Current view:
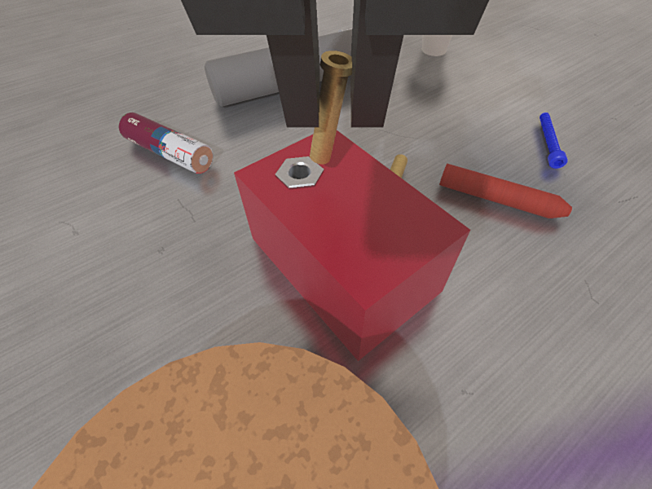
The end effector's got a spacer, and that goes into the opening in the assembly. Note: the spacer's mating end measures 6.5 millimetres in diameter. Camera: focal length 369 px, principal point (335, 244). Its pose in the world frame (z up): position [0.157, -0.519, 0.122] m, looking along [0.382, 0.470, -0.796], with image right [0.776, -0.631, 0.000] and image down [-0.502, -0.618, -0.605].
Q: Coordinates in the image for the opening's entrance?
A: (299, 170)
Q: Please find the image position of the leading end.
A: (320, 157)
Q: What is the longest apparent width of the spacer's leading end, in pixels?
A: 21
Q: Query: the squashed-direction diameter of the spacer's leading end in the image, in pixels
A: 13
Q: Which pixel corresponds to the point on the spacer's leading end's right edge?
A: (330, 158)
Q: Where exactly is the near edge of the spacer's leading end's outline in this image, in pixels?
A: (320, 164)
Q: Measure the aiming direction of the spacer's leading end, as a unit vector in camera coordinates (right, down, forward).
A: [-0.18, 0.60, 0.78]
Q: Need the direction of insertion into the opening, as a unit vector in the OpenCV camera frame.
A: [0.00, 0.61, 0.80]
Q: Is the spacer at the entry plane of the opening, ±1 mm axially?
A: No
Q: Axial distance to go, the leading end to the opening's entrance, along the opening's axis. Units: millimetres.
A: 9 mm
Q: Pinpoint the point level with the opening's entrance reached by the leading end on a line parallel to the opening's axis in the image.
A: (320, 178)
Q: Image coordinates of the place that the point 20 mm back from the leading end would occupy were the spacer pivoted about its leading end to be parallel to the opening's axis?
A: (317, 98)
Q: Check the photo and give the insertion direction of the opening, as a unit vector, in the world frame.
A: [0.00, 0.00, -1.00]
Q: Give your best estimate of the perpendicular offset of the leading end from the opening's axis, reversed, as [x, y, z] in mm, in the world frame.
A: [-3.3, 7.5, 0.0]
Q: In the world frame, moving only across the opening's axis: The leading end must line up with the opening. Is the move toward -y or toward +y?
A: +y
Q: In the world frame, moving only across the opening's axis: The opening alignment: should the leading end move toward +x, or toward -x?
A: -x
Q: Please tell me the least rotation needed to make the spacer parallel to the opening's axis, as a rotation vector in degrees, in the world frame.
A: [-6, -9, 0]
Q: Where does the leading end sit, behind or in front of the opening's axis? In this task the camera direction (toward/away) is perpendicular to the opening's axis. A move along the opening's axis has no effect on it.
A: In front
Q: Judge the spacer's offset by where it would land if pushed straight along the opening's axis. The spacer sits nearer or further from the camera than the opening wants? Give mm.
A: Nearer, 4 mm.
